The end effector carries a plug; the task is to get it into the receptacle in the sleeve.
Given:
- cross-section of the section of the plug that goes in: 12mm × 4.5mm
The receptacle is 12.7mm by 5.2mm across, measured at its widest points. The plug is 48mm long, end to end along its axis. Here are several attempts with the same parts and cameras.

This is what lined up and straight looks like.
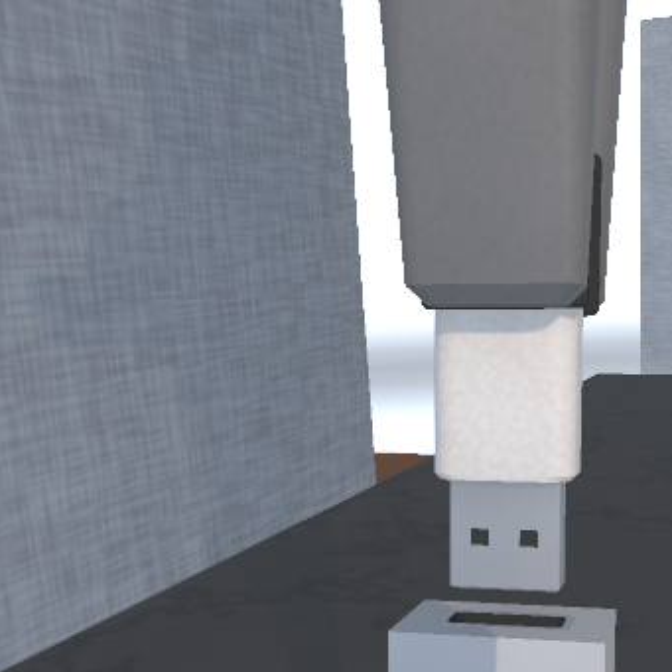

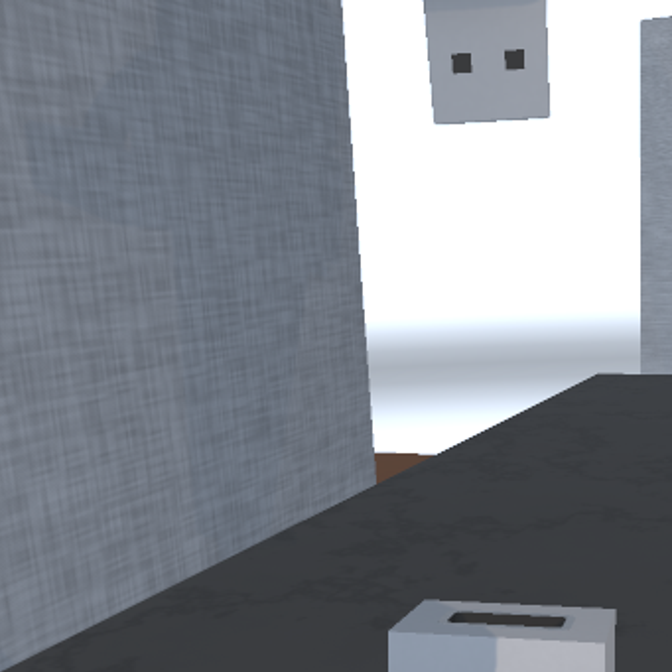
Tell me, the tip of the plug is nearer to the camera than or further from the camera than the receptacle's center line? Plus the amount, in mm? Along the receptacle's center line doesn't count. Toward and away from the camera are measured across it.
0.4 mm further

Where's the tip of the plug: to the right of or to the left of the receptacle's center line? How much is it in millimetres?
1.9 mm left

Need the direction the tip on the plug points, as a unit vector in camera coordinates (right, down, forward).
[0.06, 0.90, 0.44]

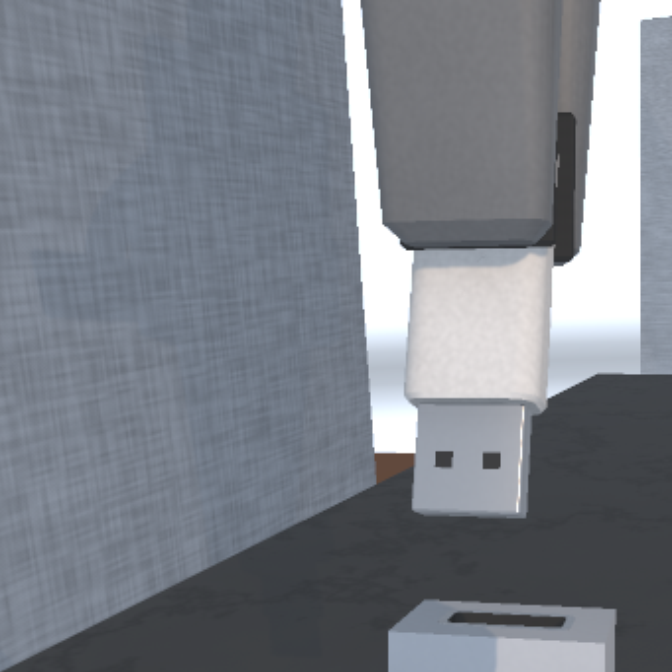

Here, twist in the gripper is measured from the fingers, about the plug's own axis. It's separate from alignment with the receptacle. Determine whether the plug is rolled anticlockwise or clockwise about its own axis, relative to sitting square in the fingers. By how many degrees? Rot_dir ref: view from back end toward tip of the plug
0°

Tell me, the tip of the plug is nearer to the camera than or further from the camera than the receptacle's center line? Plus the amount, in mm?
0.8 mm further

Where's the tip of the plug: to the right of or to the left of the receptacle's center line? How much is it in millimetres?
4.2 mm left

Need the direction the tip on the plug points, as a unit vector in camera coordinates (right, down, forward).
[-0.05, 0.99, -0.12]
